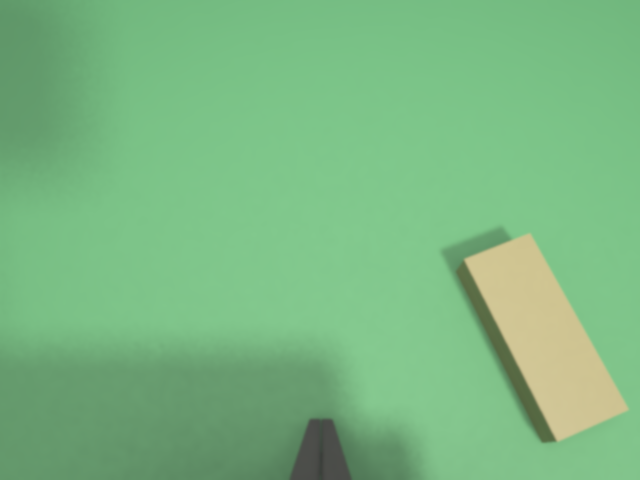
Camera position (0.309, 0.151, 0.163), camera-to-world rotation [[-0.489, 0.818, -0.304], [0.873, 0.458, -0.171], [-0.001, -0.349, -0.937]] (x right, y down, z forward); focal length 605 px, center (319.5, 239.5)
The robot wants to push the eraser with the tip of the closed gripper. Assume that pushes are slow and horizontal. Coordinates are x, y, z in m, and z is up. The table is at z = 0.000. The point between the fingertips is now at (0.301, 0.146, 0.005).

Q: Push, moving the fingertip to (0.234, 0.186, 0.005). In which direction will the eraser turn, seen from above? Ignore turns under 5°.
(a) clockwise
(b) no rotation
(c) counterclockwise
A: a

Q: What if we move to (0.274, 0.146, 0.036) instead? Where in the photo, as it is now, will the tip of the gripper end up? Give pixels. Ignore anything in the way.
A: (382, 303)

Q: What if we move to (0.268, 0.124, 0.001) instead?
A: (309, 279)

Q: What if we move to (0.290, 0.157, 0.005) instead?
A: (378, 407)

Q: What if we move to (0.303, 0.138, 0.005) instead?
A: (289, 414)
